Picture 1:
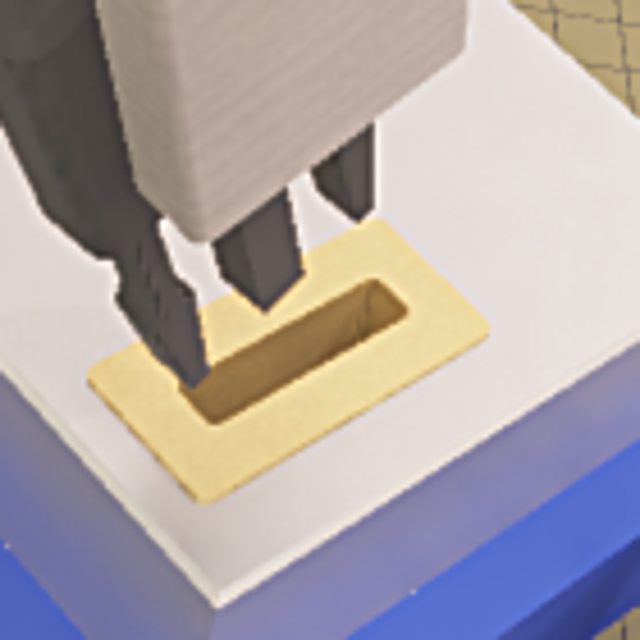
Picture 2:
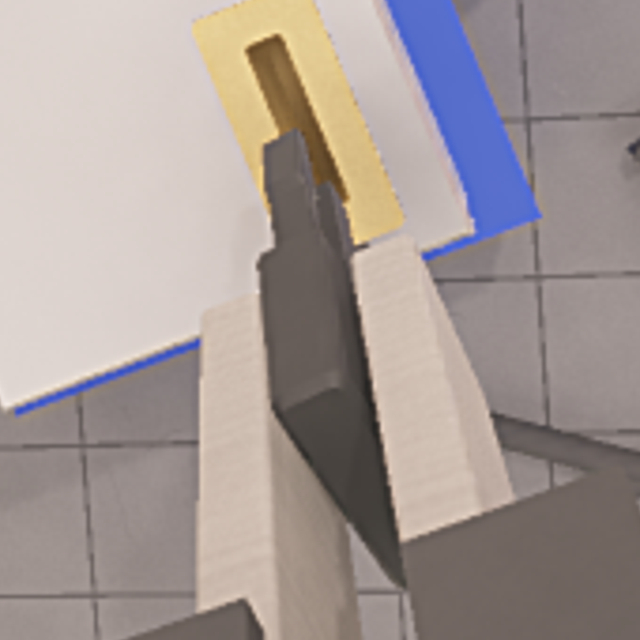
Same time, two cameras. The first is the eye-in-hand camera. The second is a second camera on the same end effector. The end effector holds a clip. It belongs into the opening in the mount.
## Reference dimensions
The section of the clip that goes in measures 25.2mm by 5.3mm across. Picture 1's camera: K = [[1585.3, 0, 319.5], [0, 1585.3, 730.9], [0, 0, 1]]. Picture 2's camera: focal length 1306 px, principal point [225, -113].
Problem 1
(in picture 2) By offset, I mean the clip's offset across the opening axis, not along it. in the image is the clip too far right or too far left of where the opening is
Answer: too far right

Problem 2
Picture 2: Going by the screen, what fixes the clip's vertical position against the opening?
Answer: Bring it higher

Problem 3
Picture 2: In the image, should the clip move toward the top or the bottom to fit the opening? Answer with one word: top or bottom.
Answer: top

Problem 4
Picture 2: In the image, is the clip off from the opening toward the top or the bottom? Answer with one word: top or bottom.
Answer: bottom

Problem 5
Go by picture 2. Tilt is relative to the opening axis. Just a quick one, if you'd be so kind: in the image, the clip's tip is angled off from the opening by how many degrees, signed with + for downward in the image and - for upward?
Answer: -20°

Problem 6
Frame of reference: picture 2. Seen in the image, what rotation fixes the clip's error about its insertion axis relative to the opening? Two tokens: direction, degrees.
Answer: clockwise 5

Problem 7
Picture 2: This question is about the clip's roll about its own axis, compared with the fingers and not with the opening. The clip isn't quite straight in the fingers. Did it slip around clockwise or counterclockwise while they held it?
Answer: It slipped around counterclockwise, 5 degrees.

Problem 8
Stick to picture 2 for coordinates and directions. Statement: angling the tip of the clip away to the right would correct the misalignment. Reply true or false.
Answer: true
